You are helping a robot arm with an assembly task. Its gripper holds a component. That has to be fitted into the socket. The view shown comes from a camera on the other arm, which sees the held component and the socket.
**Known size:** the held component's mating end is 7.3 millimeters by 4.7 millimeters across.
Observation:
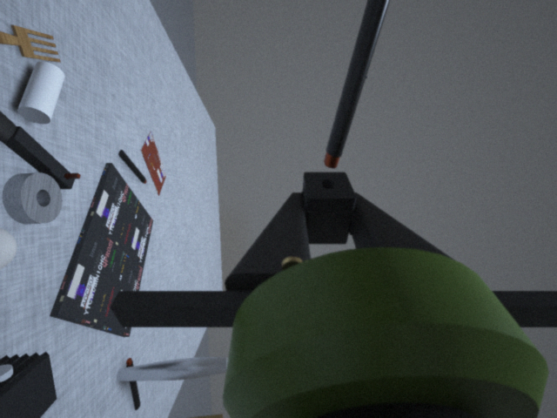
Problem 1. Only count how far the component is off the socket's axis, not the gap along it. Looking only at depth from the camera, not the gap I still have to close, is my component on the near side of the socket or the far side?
It's on the near side.
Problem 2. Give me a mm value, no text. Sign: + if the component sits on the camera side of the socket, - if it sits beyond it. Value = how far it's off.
2
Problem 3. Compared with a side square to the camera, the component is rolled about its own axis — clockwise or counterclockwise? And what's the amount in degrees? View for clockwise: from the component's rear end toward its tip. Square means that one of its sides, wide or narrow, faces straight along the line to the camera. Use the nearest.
Counterclockwise, 15 degrees
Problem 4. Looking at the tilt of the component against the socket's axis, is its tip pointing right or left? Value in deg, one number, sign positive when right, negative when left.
-9
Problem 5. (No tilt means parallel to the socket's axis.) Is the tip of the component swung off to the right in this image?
No.
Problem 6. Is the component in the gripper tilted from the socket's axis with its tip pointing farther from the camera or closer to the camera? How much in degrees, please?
Closer, 5 degrees
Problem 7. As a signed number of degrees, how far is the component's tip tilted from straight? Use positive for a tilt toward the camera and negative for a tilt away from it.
+5°
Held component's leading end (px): (330, 164)
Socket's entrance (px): (328, 184)
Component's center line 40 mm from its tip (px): (366, 41)
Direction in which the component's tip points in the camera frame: [-0.17, 0.83, 0.54]
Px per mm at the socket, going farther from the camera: 1.2
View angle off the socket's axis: 60 degrees
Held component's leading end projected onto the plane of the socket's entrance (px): (327, 185)
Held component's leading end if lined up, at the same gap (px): (330, 162)
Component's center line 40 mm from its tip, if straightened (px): (345, 39)
